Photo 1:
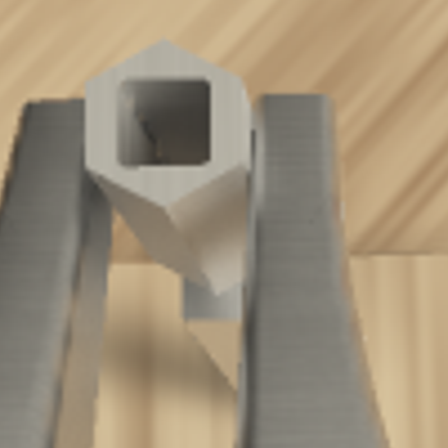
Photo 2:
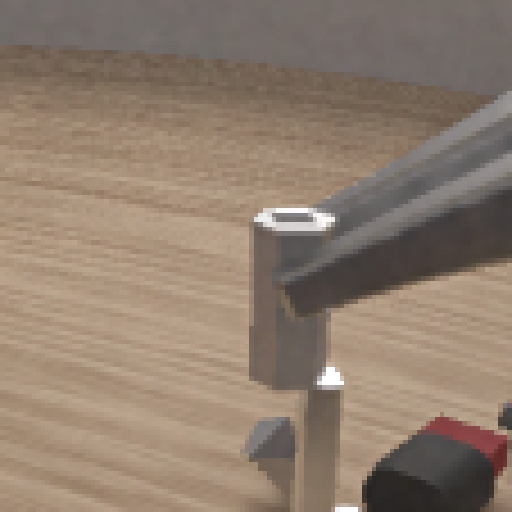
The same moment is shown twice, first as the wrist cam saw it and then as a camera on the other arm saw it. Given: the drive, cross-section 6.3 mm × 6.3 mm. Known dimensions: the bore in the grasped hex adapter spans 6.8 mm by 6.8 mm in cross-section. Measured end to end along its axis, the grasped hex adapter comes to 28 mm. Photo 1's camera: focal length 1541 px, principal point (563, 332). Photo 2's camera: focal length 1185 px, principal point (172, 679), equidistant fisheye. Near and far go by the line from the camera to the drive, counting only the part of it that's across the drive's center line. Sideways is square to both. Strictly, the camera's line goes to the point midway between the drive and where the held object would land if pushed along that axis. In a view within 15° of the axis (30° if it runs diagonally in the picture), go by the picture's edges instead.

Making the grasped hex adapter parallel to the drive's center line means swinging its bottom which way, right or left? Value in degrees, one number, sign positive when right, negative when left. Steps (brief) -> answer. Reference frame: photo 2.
Bottom at (287, 377)
20 mm back along its center line: (292, 264)
If it were straight, that would be at (291, 263)
The difference has a component of 0.7 px right
At about 6.33 px/mm, that's 0.7 / 6.33 = 0.1 mm
Its upper end leans asin(0.1 / 20) = 0° that way
Answer: 0
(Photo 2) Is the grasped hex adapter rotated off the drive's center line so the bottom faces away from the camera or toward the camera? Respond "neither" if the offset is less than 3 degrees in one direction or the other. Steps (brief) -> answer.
If it were straight, the grasped hex adapter would be seen about 66° from end-on
It's seen about 66° from end-on
Its upper end leans 66 - 66 = 0°
Answer: neither
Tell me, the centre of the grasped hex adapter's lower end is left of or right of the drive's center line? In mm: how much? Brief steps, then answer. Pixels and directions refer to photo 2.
Bottom at (287, 377), drive at (320, 377)
Gap along the axis ≈ 0.2 mm
Pushed straight on, it lands at (287, 378)
Its miss has a component of 32.9 px left
Scale that way ≈ 6.03 px/mm
Offset = 32.9 / 6.03 = 5.5 mm
Answer: 5.5 mm left
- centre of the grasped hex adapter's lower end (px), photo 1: (217, 225)
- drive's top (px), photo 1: (217, 285)
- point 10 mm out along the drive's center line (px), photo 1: (200, 256)
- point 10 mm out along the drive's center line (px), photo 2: (323, 322)
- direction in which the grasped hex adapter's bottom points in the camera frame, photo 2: [0.01, 0.78, 0.62]
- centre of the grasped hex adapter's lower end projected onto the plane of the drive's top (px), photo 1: (218, 226)
